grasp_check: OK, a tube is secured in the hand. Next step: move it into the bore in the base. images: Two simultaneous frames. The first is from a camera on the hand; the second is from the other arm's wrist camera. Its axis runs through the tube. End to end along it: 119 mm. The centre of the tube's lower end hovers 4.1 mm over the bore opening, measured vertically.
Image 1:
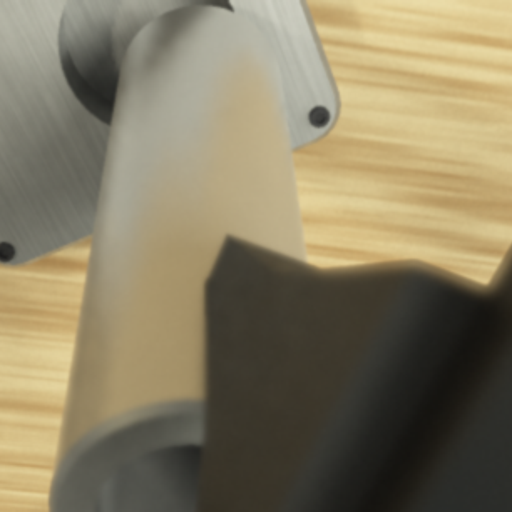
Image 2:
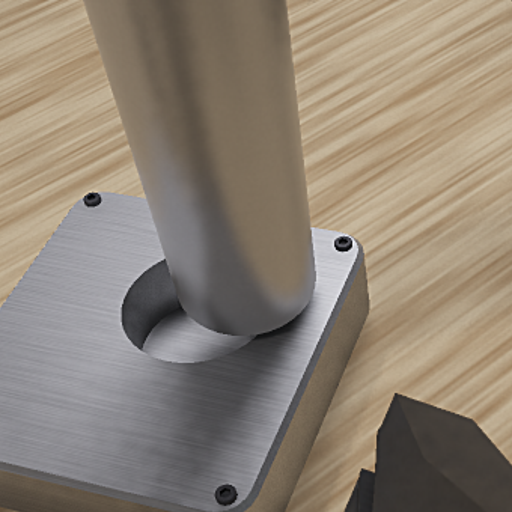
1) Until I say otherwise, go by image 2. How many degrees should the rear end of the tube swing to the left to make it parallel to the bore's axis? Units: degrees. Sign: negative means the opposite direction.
+1

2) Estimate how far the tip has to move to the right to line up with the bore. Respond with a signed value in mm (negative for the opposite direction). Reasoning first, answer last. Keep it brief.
Tip at (246, 278), bore at (198, 303)
Gap along the axis ≈ 4.1 mm
Pushed straight in, it lands at (249, 291)
Its miss has a component of 52.3 px to the right
Scale that way ≈ 4.37 px/mm
Offset = 52.3 / 4.37 = 12.0 mm
Answer: -12.0

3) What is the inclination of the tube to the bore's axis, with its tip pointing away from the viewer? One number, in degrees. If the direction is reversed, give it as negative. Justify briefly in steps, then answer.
Tip at (246, 278)
50 mm back along its center line: (209, 103)
If it were straight, that would be at (196, 84)
The difference has a component of 19.0 px toward the viewer
At about 3.27 px/mm, that's 19.0 / 3.27 = 5.8 mm
Its rear end leans asin(5.8 / 50) = 7° that way, so its tip points away from the viewer
Answer: +7
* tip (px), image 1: (200, 87)
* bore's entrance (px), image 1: (149, 46)
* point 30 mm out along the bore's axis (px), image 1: (148, 90)
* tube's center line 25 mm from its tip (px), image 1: (199, 142)
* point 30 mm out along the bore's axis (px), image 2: (165, 201)
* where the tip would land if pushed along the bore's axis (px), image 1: (199, 81)
